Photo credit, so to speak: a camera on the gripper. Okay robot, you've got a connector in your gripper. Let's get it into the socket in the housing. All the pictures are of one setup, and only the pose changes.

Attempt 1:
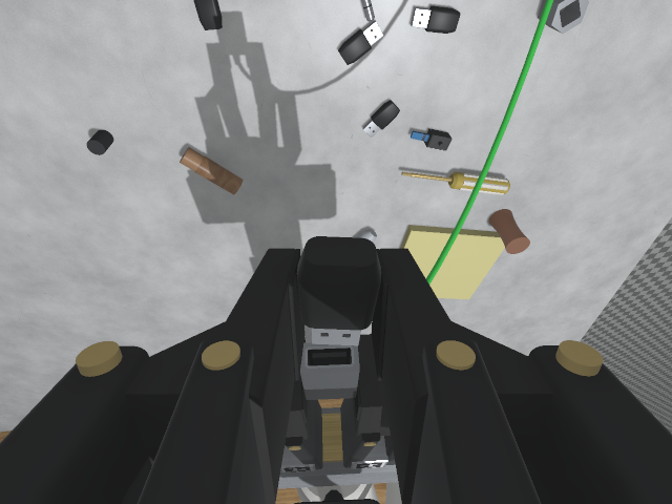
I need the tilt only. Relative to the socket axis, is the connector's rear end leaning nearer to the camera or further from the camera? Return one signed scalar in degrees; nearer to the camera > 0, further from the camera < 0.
0
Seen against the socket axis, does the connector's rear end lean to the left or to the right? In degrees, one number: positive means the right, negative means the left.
2
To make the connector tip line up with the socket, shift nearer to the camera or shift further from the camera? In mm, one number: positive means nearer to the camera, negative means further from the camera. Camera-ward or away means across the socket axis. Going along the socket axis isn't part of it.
0.8
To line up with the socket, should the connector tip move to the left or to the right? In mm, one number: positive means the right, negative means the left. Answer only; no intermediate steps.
-1.6
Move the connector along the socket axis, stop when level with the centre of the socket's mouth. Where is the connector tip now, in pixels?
x=335, y=354
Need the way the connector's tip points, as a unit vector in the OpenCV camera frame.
[-0.03, 0.64, 0.77]

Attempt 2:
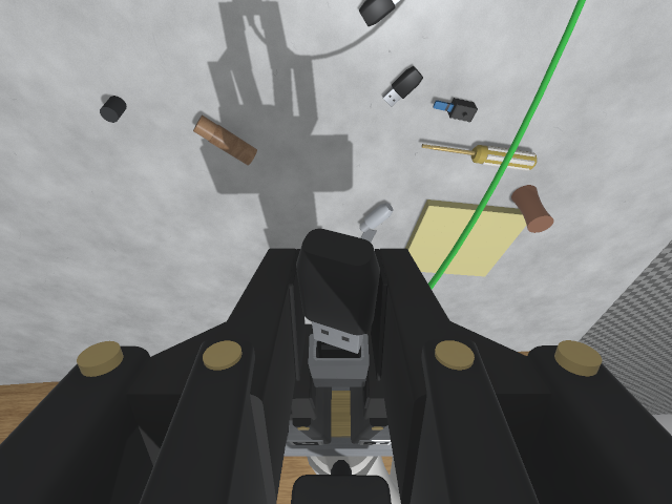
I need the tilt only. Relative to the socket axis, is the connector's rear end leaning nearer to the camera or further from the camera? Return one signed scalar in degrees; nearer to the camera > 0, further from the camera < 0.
-8
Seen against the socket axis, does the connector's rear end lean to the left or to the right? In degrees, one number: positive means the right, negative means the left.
1
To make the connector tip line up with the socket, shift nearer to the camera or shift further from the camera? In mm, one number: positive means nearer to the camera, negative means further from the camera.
0.1
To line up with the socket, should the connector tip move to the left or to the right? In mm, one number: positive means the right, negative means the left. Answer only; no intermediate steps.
0.0
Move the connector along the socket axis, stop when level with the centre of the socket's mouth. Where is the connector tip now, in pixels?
x=338, y=349
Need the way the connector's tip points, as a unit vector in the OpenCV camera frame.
[0.01, 0.68, 0.74]

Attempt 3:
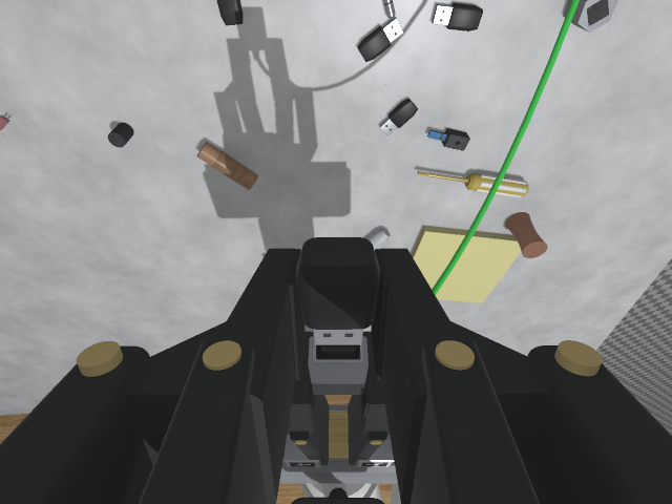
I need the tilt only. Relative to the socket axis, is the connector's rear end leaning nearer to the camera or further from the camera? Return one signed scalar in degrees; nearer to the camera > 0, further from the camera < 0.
0
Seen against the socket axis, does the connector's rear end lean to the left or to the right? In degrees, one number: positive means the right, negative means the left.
0
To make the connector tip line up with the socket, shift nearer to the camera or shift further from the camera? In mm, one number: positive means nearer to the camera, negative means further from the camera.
0.0
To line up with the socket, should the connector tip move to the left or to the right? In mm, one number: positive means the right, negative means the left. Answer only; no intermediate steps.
0.0
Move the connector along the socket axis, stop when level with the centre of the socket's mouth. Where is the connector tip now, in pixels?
x=338, y=351
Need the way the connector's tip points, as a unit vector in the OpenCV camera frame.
[0.01, 0.64, 0.77]
